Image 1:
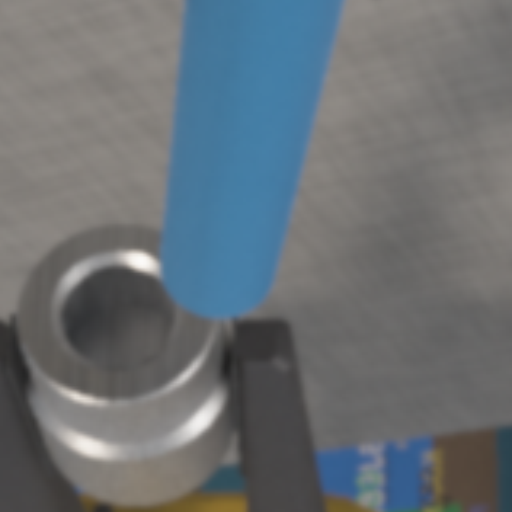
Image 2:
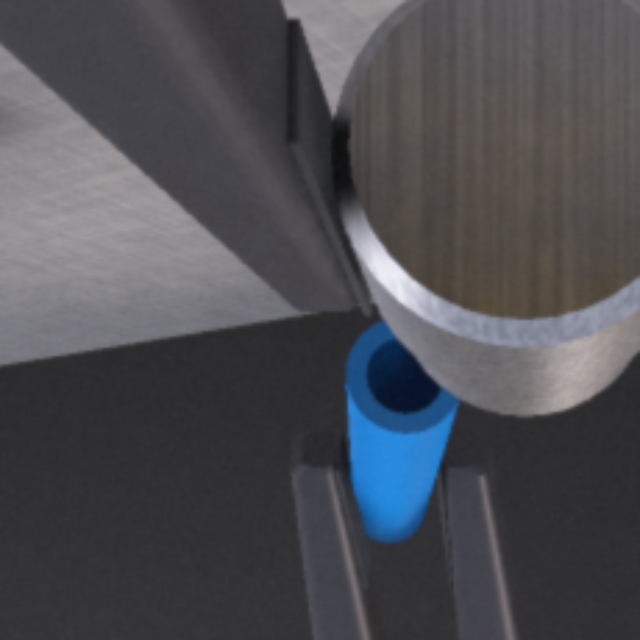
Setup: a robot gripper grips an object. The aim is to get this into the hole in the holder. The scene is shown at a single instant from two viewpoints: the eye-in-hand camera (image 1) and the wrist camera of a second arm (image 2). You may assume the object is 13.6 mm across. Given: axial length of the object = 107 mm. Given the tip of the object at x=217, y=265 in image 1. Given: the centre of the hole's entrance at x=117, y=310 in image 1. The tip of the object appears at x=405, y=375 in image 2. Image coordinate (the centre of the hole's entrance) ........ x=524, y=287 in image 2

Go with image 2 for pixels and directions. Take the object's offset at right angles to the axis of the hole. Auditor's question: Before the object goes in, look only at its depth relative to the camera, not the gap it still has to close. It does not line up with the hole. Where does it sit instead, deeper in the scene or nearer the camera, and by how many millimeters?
Nearer the camera, 1.7 mm

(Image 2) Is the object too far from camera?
No

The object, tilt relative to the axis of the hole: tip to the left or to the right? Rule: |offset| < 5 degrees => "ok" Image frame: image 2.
Right

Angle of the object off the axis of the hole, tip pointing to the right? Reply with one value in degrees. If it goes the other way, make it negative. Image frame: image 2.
7

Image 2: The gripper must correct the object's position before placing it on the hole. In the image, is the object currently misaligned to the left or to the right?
To the left

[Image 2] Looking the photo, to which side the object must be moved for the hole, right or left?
Right
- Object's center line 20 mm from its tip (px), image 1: x=232, y=179
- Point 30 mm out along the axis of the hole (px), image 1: x=91, y=191
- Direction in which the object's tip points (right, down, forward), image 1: [-0.12, 0.39, 0.91]
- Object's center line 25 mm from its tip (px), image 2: x=399, y=420
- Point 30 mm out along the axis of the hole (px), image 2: x=524, y=357
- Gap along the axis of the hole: 20.6 mm
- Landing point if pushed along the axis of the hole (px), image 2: x=387, y=329
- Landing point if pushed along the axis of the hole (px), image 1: x=224, y=340

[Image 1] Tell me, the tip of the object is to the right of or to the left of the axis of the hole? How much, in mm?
13.0 mm right

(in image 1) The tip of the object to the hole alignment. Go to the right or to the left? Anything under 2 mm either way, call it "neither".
Left
